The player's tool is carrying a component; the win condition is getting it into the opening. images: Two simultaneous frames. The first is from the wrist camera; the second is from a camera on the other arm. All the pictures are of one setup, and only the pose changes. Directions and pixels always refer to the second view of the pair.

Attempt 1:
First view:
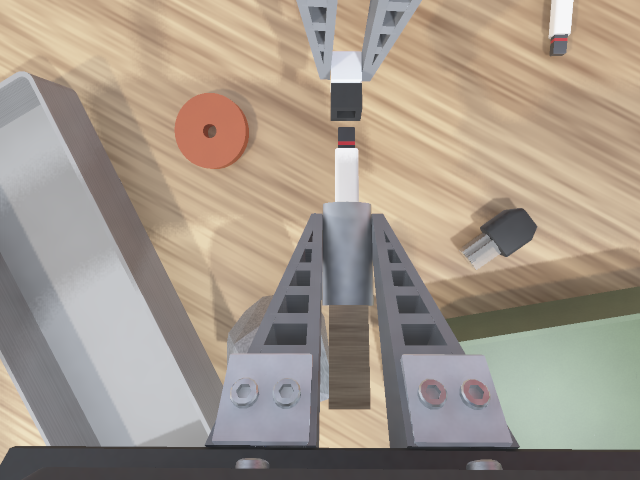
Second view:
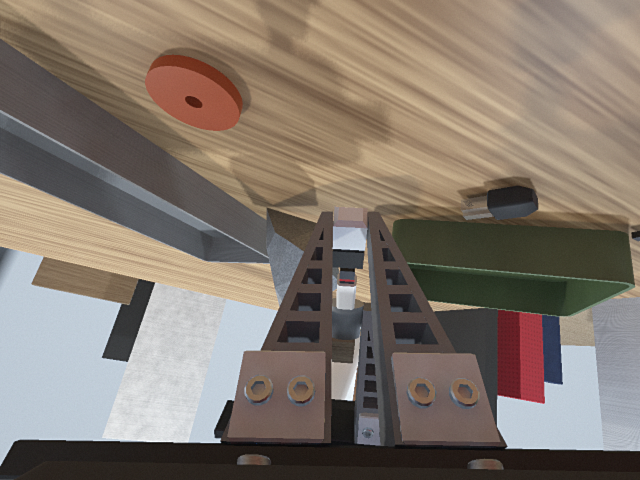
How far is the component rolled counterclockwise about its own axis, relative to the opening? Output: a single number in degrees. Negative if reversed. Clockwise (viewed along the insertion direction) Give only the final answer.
0
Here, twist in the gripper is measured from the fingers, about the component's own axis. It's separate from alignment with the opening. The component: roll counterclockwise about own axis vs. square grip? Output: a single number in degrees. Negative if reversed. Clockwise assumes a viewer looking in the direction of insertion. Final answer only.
0
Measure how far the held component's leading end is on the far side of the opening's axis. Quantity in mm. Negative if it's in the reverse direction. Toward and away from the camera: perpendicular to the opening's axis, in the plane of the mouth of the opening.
0
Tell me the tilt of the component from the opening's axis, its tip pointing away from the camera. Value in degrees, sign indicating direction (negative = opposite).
0
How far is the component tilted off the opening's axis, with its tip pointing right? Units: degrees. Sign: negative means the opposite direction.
0
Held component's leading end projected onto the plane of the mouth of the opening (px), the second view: (348, 258)
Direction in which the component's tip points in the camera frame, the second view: [-0.01, -0.65, -0.76]
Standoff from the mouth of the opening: 6 mm

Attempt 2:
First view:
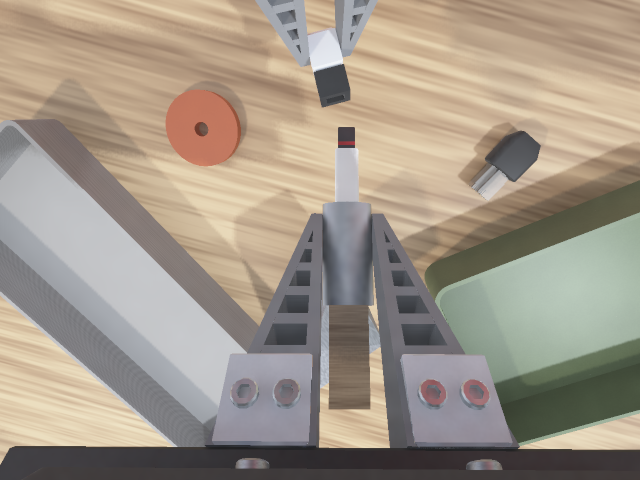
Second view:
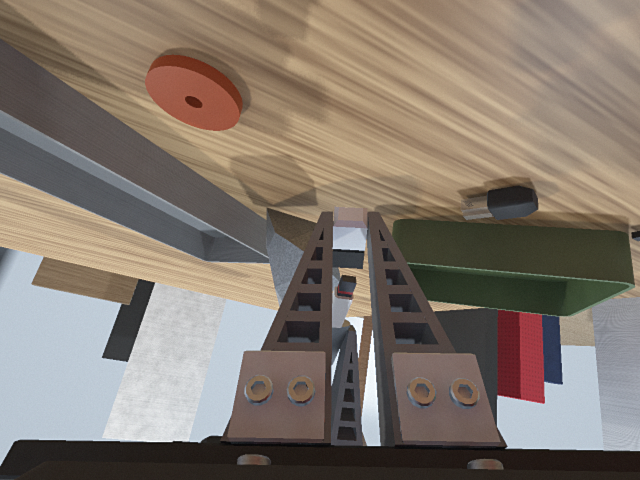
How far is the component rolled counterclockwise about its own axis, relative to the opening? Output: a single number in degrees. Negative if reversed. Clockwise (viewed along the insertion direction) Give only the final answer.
-5
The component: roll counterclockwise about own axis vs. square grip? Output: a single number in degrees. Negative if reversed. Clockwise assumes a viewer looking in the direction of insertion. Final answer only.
0
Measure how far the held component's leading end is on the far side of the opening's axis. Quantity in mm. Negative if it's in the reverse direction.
-1
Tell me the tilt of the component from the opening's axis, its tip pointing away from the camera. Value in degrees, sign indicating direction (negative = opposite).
12
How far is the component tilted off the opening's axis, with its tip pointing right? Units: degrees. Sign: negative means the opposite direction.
13
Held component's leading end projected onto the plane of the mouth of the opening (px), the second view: (350, 261)
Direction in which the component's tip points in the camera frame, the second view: [0.23, -0.76, -0.61]
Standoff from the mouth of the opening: 12 mm

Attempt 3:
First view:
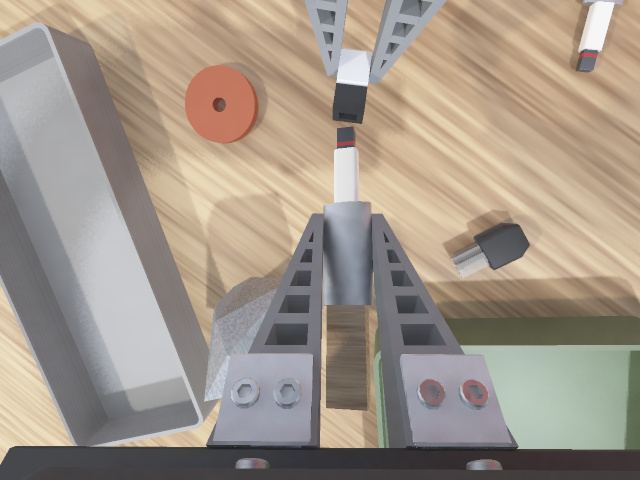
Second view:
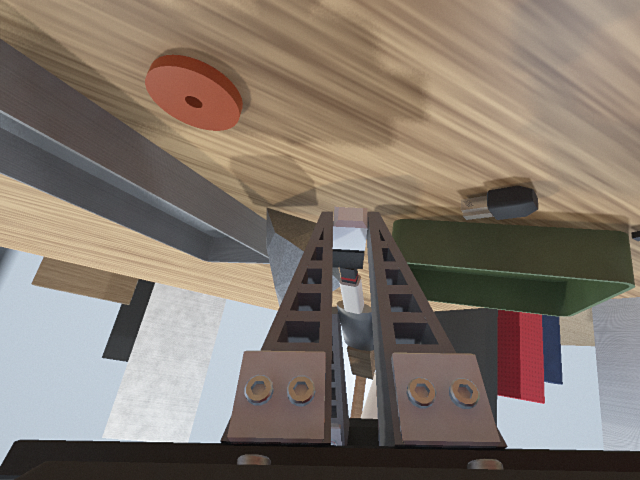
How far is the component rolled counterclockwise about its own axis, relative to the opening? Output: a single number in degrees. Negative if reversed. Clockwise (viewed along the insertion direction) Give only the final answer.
14
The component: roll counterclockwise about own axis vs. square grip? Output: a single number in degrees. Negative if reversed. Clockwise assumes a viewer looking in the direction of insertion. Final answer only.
14
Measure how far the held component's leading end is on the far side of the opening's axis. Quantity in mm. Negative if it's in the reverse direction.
0
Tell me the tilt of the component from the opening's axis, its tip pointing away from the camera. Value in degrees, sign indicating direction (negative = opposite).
5
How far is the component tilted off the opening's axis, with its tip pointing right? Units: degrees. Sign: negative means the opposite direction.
-8
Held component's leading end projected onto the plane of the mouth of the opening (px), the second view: (348, 257)
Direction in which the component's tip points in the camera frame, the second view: [-0.14, -0.72, -0.69]
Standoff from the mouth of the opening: 5 mm

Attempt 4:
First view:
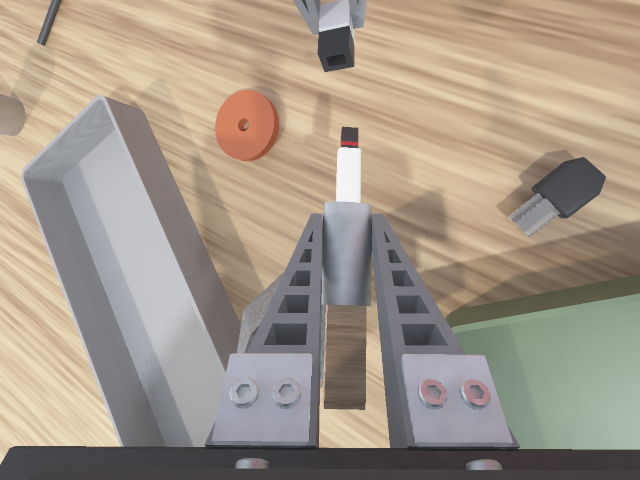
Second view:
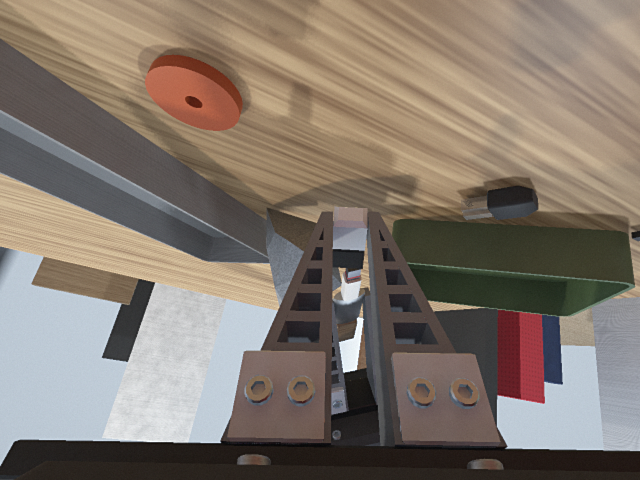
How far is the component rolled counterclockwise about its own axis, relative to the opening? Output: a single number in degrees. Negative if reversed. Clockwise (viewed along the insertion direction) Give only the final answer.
-19
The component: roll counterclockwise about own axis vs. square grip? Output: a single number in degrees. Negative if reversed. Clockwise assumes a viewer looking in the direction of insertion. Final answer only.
-4
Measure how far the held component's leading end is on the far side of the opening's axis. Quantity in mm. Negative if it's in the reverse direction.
11
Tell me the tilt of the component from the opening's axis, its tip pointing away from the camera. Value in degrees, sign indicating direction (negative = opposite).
-6
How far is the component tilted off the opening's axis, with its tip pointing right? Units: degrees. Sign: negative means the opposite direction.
2
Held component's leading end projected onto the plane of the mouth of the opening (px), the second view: (356, 236)
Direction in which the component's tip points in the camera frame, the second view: [0.01, -0.57, -0.82]
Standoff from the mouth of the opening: 21 mm

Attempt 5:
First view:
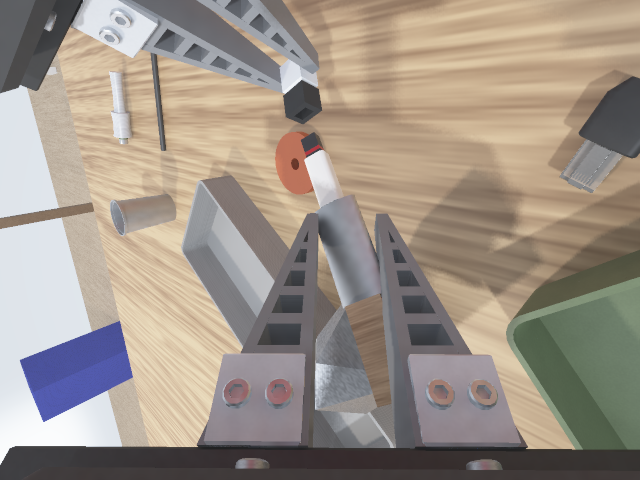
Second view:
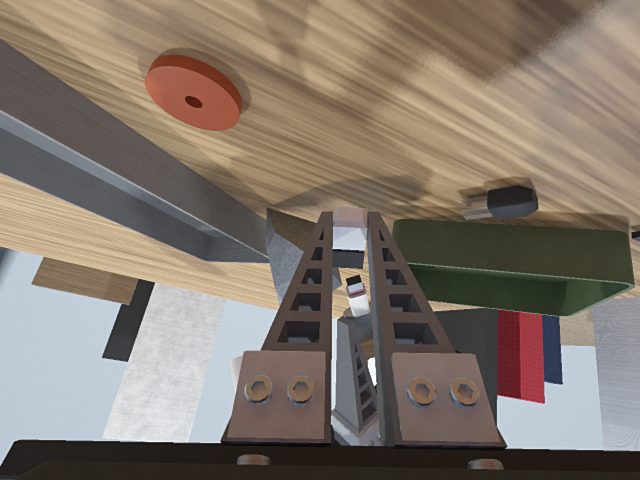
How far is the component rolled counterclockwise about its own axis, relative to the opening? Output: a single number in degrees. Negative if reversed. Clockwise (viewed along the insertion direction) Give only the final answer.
-18
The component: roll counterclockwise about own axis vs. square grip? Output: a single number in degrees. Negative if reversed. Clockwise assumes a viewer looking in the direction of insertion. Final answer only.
27
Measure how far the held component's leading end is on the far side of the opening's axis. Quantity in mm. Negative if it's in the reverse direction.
-2
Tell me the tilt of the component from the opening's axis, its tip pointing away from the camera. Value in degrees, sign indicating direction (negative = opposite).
-5
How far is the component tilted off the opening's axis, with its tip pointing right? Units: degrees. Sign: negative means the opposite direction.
-8
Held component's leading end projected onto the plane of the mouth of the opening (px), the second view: (355, 262)
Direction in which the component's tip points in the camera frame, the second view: [-0.17, -0.58, -0.80]
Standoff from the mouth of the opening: 12 mm
